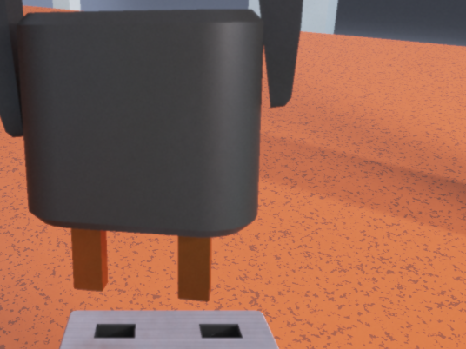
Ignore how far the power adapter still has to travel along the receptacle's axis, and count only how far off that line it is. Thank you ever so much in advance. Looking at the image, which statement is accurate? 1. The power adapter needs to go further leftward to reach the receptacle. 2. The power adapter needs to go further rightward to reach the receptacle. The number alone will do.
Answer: 2
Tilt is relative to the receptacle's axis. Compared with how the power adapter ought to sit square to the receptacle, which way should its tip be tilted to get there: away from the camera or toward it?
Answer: Toward it
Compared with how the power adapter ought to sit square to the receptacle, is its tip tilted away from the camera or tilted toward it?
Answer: Away from the camera
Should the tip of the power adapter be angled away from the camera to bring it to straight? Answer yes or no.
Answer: no
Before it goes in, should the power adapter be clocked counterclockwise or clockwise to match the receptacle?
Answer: counterclockwise
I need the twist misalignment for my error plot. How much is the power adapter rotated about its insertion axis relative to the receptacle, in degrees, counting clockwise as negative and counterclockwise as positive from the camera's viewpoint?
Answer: -12°
